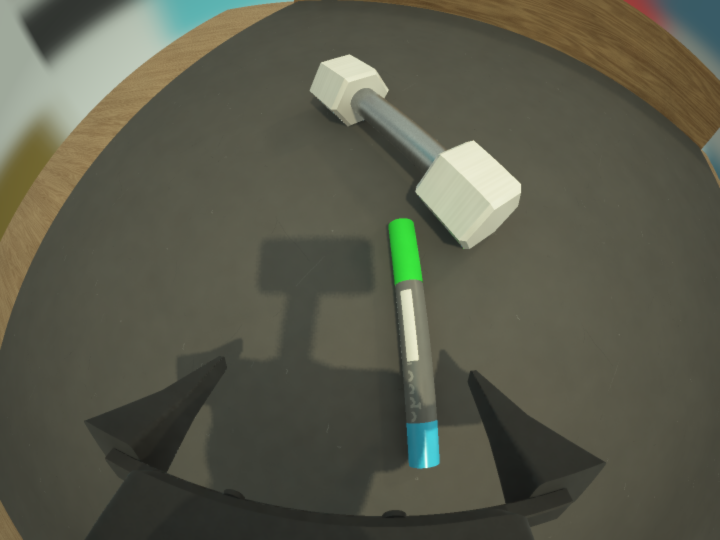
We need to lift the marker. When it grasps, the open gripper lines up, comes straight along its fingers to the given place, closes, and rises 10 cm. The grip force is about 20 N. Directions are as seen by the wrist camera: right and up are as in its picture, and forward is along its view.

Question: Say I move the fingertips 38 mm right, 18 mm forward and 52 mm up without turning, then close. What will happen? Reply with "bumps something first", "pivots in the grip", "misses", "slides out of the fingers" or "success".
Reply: misses
